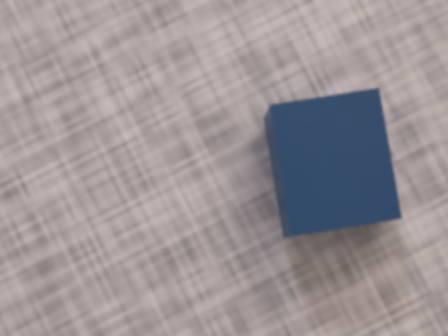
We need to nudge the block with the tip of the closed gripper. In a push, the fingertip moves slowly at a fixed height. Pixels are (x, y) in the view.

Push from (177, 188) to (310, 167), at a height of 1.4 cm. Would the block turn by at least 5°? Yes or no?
No
